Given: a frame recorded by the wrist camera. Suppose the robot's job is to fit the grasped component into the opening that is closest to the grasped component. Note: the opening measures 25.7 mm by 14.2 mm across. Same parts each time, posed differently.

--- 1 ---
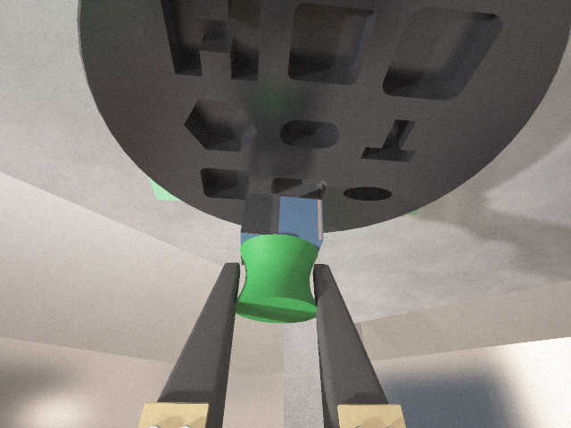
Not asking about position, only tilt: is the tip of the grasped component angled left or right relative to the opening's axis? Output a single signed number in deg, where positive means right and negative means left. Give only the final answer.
+2.1

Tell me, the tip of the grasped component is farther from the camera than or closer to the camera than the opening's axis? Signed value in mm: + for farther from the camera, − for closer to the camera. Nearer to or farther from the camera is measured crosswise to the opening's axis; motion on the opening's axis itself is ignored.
-3.3

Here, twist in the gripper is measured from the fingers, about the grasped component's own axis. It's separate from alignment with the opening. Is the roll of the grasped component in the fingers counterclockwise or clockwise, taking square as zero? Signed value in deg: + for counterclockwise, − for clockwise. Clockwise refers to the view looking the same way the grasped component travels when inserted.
-4.2

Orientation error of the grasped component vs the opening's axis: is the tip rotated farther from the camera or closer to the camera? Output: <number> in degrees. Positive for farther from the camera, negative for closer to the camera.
+0.4

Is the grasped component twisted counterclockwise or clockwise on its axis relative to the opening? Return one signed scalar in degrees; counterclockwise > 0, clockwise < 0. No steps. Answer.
-0.2
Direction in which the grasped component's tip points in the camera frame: [0.04, -0.82, 0.57]
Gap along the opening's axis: 8.3 mm

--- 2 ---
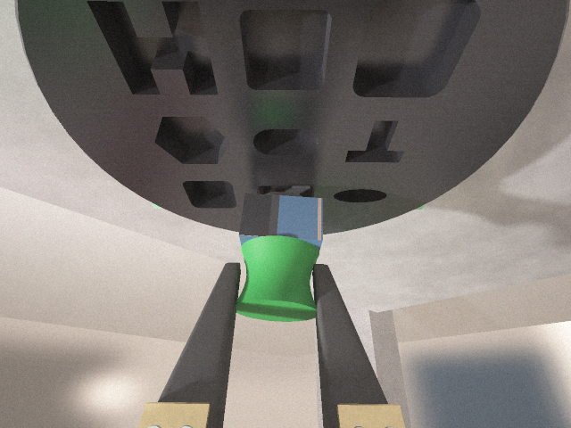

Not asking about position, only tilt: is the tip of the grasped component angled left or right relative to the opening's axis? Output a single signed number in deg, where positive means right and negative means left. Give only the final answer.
+3.0

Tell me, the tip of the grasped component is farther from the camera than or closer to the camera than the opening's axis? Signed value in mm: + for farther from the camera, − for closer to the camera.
-2.0

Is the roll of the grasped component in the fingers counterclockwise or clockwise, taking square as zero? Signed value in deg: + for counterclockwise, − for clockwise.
0.0

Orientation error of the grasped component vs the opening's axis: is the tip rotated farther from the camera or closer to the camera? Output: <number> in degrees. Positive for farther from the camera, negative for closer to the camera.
-0.1

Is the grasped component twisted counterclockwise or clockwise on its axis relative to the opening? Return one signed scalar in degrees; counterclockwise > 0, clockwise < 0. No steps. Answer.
-1.8
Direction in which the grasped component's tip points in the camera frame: [0.06, -0.85, 0.52]
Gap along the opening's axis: 1.6 mm

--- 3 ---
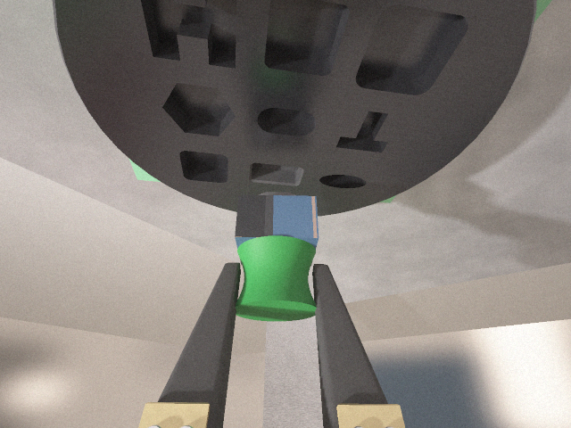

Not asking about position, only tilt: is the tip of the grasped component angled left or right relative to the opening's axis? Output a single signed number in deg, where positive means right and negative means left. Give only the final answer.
-0.4

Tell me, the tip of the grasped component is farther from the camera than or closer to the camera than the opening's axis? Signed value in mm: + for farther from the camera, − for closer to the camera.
-5.8

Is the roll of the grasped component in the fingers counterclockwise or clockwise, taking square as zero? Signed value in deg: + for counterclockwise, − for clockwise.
0.0

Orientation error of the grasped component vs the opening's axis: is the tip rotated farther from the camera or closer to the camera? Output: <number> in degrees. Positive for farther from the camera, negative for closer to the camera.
0.0

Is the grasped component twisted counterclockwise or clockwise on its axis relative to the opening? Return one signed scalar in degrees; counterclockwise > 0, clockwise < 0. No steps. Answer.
+7.0
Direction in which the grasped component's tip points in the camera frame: [0.00, -0.86, 0.52]
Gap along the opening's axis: 17.3 mm

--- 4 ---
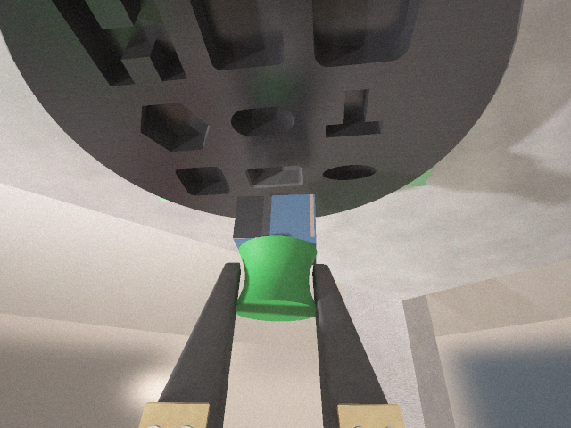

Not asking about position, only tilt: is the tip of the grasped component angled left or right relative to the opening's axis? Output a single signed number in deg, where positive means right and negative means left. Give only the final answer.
+1.0

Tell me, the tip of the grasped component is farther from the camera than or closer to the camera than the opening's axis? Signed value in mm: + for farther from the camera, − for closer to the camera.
+0.3

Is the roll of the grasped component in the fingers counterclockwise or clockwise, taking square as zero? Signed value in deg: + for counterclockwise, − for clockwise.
+6.8

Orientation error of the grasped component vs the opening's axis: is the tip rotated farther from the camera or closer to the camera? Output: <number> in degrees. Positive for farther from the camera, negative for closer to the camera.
+0.4

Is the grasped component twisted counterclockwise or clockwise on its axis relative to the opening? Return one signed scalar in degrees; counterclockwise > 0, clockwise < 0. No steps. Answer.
-1.4
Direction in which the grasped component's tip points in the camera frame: [0.02, -0.86, 0.52]
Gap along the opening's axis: 10.8 mm

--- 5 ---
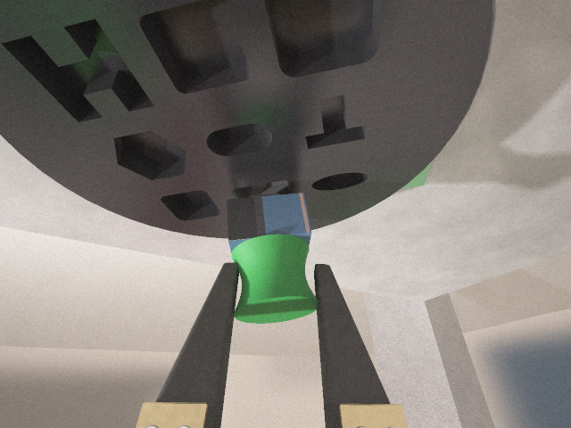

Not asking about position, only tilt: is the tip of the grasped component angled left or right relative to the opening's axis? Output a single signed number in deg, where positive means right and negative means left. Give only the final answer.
-3.8

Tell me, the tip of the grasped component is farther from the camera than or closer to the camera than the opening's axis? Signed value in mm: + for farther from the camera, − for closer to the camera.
+2.2

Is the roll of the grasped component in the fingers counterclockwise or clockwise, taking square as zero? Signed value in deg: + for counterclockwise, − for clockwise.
+0.2

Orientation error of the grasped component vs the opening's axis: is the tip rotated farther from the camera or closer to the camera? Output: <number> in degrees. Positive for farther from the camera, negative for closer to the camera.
+1.3

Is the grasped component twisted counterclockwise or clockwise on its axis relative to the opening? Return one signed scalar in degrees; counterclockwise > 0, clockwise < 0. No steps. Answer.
-13.0
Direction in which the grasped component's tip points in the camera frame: [-0.13, -0.83, 0.55]
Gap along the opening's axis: 0.6 mm
